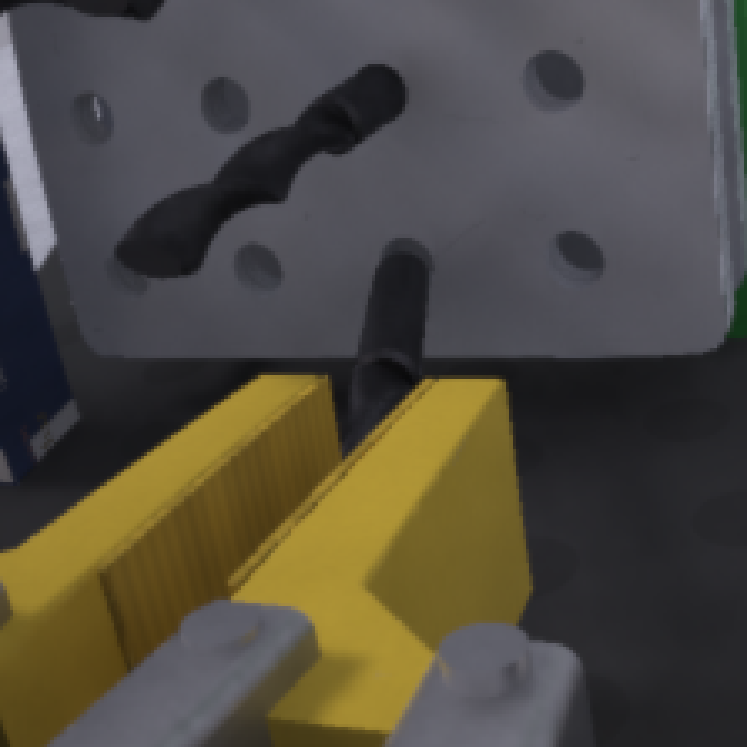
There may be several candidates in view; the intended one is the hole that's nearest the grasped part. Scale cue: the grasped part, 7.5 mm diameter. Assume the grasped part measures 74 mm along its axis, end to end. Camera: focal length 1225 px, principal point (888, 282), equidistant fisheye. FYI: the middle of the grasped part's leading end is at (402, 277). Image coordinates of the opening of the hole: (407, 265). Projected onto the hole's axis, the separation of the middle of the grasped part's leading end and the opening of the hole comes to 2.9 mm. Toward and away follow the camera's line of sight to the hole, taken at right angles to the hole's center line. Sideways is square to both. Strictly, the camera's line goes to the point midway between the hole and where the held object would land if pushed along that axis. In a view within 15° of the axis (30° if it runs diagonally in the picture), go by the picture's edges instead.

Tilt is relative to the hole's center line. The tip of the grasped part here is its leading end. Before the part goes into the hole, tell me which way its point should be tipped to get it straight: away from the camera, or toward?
Toward
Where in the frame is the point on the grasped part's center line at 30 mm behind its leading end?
(387, 371)
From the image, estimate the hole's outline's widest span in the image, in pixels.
59 px
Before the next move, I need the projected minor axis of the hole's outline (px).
50 px
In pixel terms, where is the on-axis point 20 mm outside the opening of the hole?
(348, 330)
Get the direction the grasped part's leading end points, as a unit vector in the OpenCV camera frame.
[-0.31, -0.35, 0.89]
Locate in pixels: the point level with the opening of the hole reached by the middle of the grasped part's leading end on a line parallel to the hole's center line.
(410, 268)
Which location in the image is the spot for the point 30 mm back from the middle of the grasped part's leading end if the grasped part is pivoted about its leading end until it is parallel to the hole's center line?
(308, 384)
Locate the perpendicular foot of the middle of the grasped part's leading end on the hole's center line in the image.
(399, 273)
